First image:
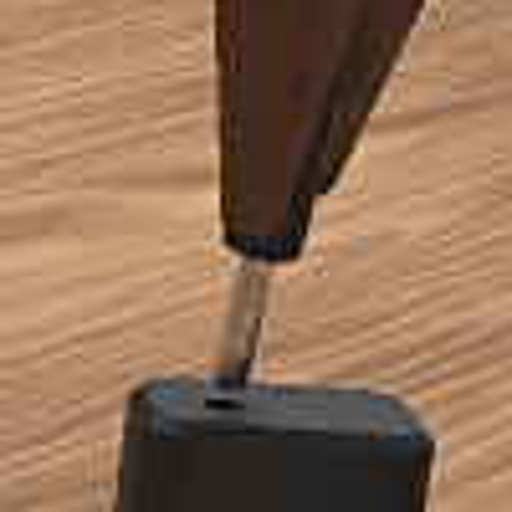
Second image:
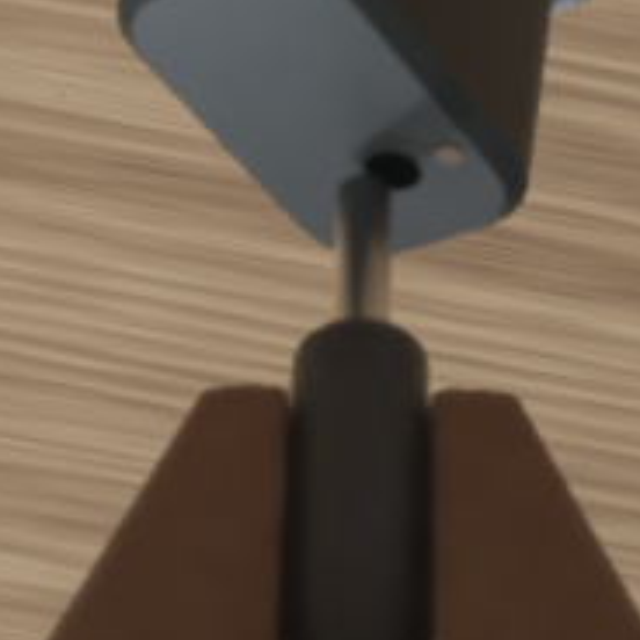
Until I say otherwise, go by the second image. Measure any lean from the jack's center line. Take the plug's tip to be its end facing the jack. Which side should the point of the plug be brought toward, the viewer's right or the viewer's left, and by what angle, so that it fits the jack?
The viewer's right, 7°
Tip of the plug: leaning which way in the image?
Left
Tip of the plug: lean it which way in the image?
Right
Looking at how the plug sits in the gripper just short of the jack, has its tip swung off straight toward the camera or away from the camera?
Its tip has swung 10° away from the camera.
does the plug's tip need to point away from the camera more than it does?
no
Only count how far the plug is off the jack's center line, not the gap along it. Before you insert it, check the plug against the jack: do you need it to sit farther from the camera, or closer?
Closer
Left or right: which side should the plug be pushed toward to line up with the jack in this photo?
right
